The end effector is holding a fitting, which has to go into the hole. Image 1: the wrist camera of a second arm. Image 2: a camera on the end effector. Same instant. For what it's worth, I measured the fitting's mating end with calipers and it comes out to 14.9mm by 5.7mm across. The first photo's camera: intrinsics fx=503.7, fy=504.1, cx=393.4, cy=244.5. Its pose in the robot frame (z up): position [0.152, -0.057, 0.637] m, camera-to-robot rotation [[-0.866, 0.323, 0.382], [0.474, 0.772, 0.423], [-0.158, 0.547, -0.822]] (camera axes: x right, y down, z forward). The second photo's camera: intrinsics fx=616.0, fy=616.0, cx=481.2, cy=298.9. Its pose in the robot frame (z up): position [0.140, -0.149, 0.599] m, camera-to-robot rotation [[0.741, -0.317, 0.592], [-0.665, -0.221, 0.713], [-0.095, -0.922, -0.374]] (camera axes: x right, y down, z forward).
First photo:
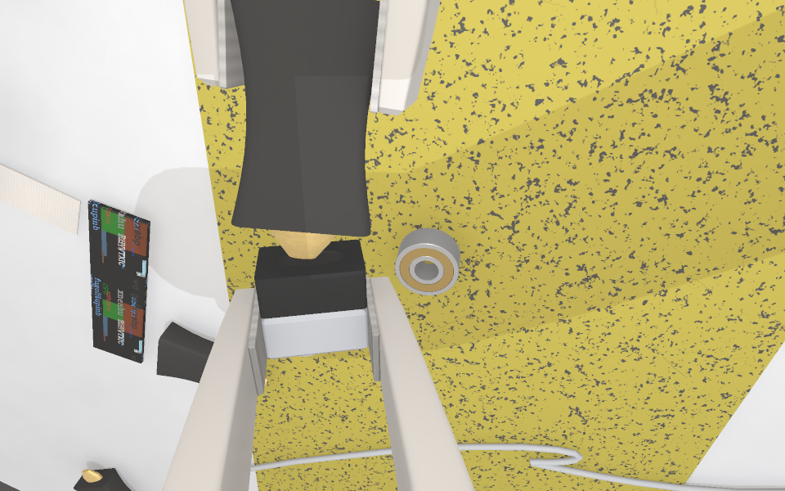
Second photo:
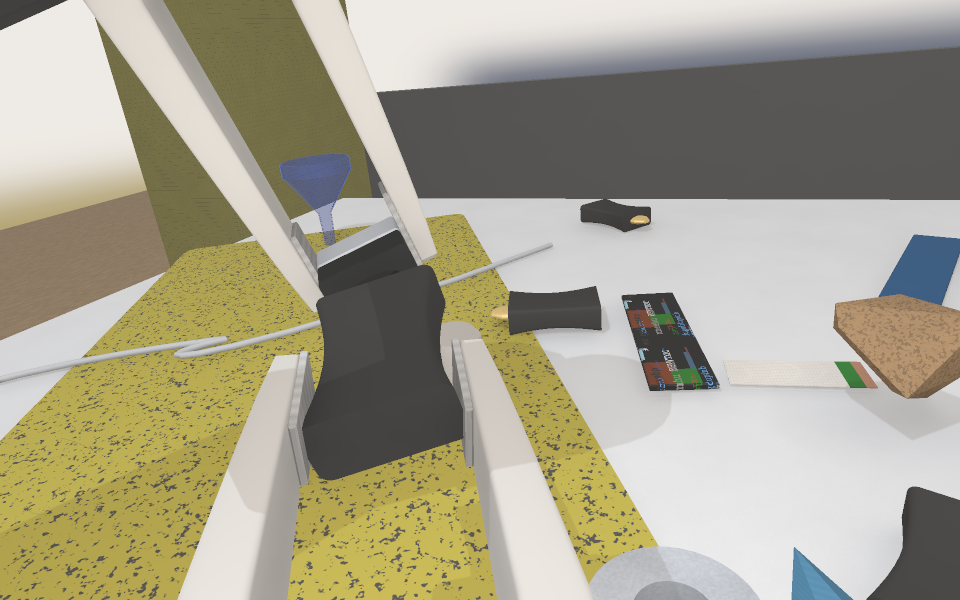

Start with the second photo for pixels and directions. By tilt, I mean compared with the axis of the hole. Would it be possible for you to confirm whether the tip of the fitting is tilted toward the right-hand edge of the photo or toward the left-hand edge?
It is tilted toward the right-hand edge.

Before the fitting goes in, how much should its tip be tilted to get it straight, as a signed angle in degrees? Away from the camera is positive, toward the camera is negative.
+3.1°

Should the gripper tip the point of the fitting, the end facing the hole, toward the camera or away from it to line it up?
Away from it

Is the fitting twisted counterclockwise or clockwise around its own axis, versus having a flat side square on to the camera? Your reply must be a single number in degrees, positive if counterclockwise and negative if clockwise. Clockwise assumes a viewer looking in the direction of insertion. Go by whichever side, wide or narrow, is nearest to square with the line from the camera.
19.5

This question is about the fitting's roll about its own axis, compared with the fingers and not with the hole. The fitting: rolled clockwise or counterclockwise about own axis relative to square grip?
counterclockwise

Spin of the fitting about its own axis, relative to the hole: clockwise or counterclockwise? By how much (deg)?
5.5 deg clockwise
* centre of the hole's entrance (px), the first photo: (310, 258)
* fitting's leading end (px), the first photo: (302, 256)
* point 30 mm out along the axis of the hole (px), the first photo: (297, 134)
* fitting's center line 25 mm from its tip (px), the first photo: (307, 154)
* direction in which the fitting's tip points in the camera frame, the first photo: [-0.12, 0.90, 0.42]
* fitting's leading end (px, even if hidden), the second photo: (381, 286)
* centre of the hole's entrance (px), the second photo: (374, 287)
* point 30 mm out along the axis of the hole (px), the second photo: (389, 343)
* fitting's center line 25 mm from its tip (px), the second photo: (382, 339)
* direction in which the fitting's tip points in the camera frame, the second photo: [-0.15, -0.51, 0.85]
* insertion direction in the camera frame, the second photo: [-0.26, -0.43, 0.86]
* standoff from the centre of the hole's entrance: 0.6 mm
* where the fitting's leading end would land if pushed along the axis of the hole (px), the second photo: (381, 285)
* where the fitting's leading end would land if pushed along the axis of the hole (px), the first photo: (302, 258)
